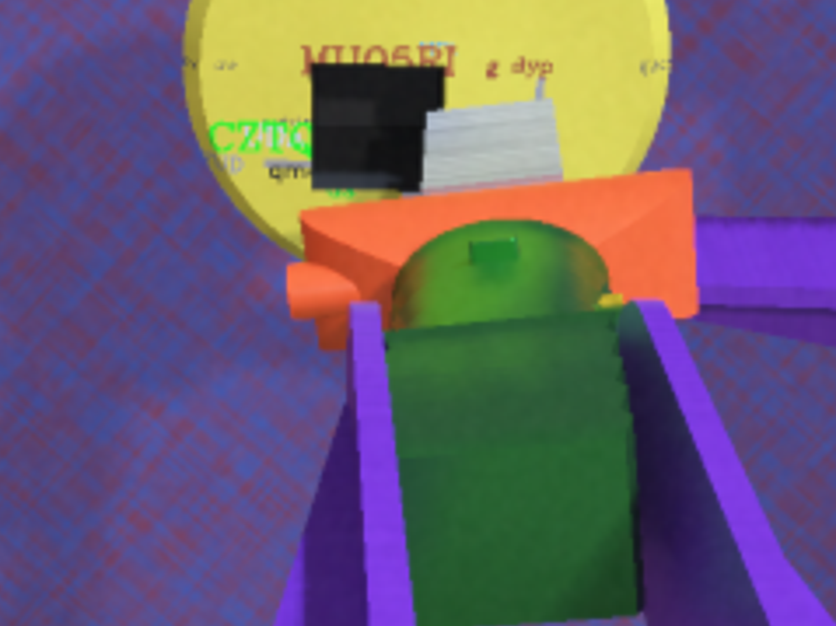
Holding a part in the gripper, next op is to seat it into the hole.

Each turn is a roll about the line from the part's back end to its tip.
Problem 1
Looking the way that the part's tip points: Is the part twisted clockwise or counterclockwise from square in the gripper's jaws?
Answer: Counterclockwise
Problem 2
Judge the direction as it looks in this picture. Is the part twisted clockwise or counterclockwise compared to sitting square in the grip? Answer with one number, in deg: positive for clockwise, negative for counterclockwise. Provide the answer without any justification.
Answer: -8
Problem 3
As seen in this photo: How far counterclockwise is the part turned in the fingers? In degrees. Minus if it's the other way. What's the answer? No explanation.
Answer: +8
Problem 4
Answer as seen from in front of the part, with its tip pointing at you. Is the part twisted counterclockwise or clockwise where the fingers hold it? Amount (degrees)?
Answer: 8° clockwise
